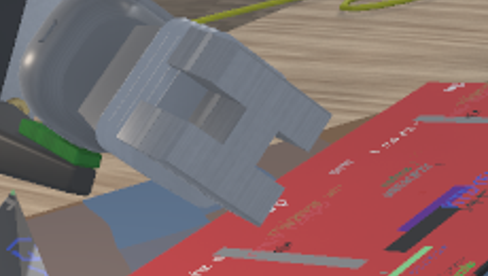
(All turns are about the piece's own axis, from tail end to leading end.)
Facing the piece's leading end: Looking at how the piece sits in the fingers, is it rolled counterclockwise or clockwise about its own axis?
Clockwise
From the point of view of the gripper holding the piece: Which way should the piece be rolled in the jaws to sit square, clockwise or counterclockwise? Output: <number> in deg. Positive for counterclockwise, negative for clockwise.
-20
